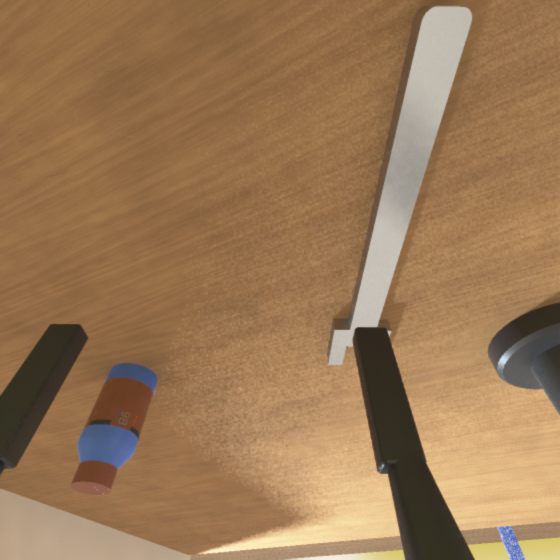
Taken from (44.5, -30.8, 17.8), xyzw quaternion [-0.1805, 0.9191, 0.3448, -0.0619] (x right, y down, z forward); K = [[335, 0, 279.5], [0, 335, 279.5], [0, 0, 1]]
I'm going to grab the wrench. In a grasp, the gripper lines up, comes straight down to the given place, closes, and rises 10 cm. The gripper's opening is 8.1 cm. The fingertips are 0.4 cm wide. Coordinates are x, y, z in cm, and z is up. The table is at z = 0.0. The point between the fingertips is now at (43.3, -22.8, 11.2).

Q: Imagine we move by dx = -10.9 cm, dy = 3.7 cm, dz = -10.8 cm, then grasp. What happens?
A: It's held firmly, and lifts cleanly.

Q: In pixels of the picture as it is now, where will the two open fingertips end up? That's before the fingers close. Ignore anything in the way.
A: (322, 282) and (439, 284)

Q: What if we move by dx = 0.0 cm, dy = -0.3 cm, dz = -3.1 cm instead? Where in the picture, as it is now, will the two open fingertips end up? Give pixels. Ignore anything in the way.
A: (123, 261) and (344, 264)

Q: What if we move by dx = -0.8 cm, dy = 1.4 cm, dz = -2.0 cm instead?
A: (130, 316) and (343, 318)
